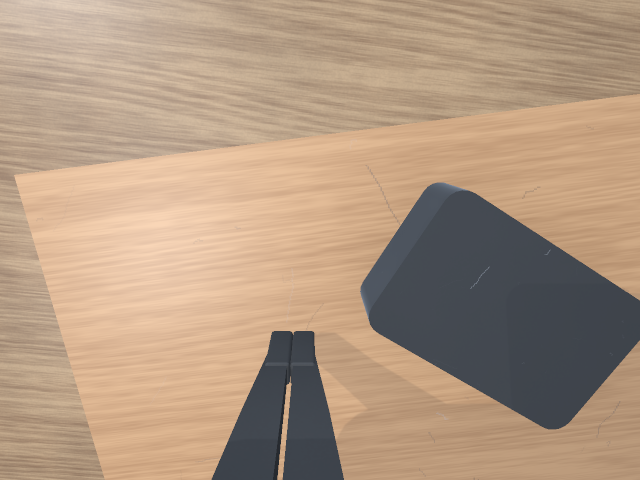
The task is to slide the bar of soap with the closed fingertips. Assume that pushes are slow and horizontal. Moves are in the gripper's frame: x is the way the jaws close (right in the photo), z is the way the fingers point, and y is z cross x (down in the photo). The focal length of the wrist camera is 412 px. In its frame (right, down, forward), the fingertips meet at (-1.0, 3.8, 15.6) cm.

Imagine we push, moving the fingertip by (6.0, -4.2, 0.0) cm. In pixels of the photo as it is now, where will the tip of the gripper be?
(458, 232)

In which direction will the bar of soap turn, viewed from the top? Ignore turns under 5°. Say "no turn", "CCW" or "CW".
CW
